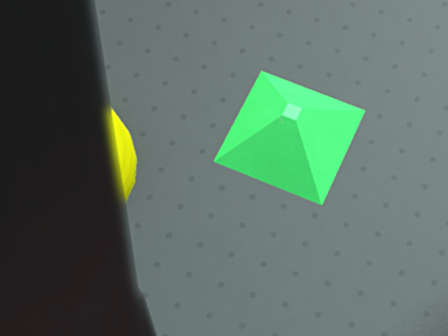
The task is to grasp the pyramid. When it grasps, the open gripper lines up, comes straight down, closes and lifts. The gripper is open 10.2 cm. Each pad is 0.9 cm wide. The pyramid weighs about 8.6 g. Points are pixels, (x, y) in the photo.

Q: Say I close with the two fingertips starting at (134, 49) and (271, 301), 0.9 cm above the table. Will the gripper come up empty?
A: Yes
